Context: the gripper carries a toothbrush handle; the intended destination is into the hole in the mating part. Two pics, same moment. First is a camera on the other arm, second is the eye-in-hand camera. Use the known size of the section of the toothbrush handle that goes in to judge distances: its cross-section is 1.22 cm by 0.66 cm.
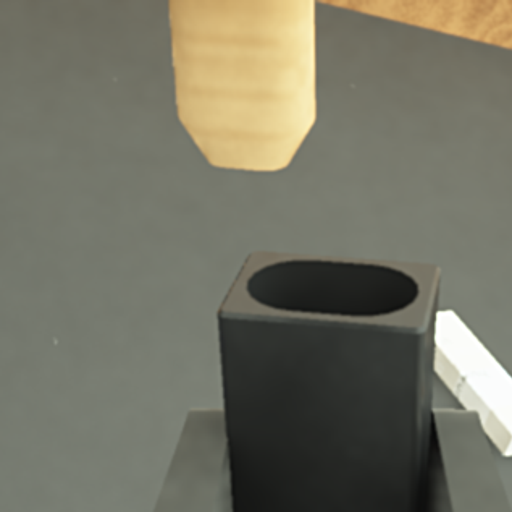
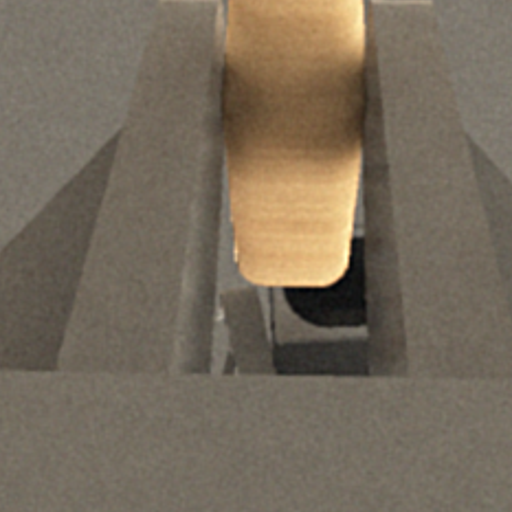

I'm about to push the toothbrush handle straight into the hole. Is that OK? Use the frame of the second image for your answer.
No. Turn the toothbrush handle 3.4° counterclockwise, as seen from its rear end. Move the toothbrush handle 7.1 mm right and 2.6 mm farther from the camera. Then guide it straight in.
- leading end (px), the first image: (248,160)
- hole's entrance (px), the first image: (332,286)
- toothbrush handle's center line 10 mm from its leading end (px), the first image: (242,45)
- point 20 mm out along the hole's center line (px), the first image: (332,75)
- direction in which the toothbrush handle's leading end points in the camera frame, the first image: [0.01, 0.80, 0.60]
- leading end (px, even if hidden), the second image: (291,266)
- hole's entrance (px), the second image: (351,281)
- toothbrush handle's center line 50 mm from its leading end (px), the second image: (294,92)
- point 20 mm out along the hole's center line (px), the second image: (359,230)
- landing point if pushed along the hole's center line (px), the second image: (291,296)
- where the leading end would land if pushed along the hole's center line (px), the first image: (254,288)
